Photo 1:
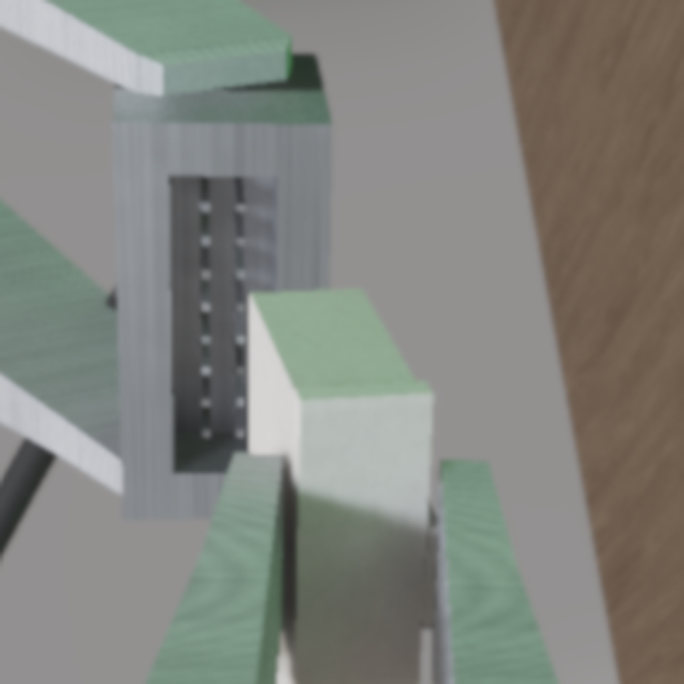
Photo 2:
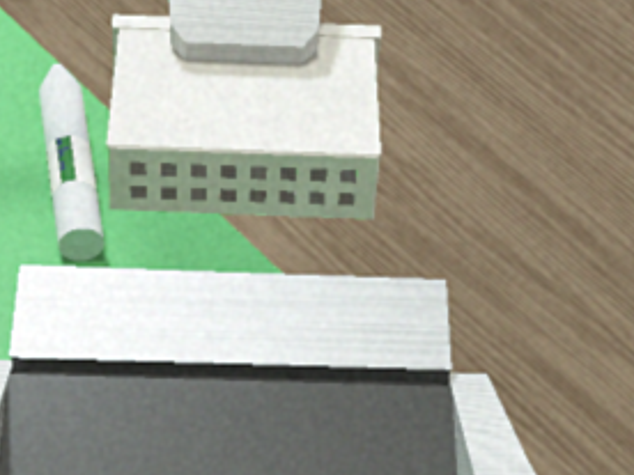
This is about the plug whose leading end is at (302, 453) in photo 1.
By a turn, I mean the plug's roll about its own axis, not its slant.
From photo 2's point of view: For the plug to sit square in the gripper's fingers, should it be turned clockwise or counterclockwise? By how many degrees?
0°
